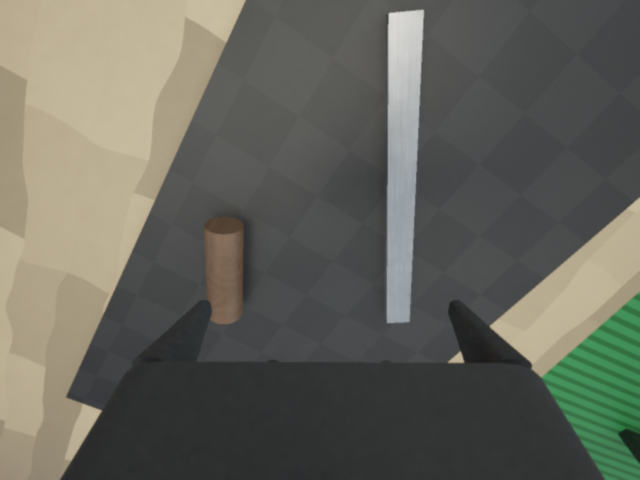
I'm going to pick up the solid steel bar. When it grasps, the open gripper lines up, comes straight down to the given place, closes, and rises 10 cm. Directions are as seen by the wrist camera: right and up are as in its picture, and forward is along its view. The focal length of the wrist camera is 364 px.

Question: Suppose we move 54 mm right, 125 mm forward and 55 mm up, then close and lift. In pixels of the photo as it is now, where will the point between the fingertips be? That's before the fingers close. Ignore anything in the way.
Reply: [393, 207]

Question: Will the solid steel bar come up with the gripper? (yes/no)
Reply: yes

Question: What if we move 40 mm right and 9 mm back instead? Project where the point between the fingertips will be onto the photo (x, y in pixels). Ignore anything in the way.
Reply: [424, 311]

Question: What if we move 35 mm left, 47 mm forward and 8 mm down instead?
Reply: [265, 306]
